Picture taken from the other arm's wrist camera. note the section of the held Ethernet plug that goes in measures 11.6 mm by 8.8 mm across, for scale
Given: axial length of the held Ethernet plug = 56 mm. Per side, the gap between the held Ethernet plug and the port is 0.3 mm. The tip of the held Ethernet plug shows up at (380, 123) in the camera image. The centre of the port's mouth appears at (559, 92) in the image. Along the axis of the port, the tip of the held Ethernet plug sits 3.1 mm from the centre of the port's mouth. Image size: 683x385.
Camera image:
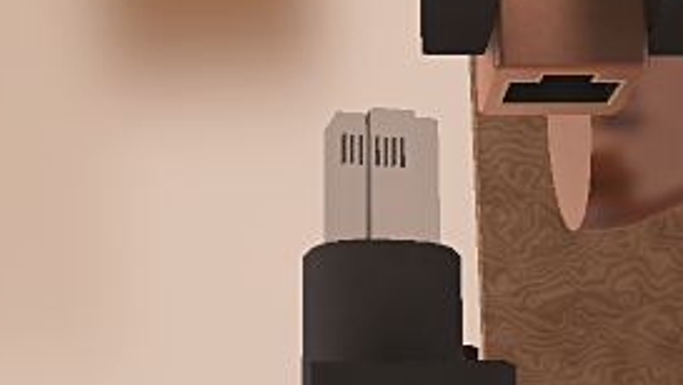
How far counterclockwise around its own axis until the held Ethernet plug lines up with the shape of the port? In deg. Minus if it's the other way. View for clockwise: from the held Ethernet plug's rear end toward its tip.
12

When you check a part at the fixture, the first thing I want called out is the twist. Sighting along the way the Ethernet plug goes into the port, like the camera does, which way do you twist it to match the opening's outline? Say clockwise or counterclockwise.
counterclockwise

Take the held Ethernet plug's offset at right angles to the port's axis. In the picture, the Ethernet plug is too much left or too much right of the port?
Too much left

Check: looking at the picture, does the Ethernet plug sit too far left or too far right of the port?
Too far left

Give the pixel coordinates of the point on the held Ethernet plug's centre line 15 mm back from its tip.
(381, 253)

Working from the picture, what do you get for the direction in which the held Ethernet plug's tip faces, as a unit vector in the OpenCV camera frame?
[0.00, -0.98, 0.22]

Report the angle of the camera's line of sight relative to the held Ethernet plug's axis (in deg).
72

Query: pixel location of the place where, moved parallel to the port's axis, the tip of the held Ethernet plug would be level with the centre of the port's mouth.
(380, 97)
